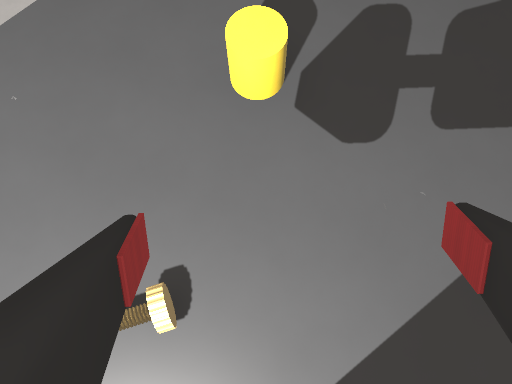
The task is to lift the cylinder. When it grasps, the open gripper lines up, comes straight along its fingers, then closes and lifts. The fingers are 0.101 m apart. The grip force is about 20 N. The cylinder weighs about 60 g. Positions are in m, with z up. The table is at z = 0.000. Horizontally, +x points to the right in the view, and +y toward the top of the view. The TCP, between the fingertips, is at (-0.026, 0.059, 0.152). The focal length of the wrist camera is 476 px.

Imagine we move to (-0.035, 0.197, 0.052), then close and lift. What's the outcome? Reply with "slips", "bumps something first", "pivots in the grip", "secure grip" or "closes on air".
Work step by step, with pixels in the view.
Open fingertips: (184, 53) and (345, 47)
Their height above the table: 0.052 m
Way in: clear.
The fingers overlap it by 0.004 m from their tips.
They meet a corner or a slope.
That's too steep for friction to hold.
Answer: slips
